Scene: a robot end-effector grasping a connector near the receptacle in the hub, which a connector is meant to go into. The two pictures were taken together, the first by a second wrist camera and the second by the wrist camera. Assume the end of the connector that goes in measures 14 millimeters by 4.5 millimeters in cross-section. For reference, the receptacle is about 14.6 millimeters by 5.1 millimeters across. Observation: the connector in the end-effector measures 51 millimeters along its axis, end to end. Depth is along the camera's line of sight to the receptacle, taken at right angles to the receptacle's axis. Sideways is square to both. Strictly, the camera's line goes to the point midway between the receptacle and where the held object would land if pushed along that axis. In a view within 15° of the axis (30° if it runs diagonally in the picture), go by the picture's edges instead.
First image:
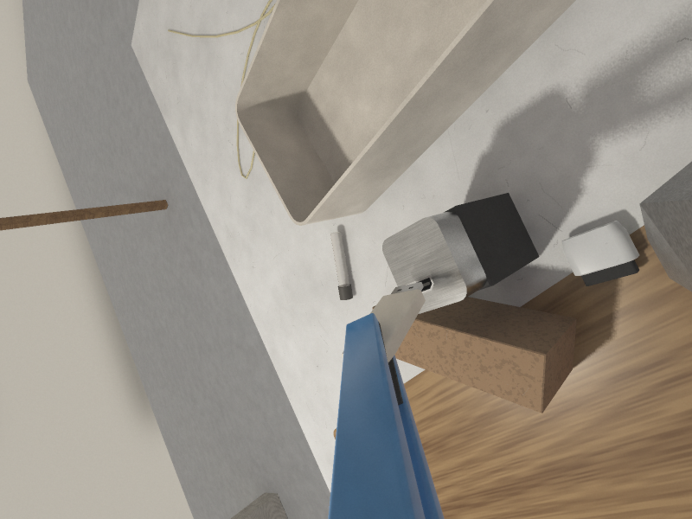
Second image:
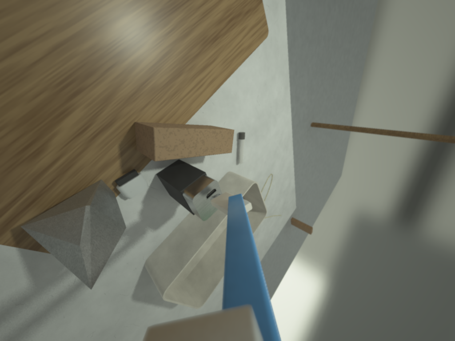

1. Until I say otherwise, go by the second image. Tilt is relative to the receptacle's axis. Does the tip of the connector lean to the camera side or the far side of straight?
It leans to the far side, by 19.5°.

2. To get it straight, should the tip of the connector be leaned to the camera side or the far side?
Lean it 19.5° to the camera side.

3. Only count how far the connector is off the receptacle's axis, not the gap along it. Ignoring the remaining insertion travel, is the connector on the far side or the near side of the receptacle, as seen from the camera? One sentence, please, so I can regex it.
It is on the far side.

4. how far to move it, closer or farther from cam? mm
closer, 1.2 mm

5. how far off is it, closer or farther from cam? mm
farther, 1.2 mm

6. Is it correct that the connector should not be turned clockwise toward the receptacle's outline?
Yes
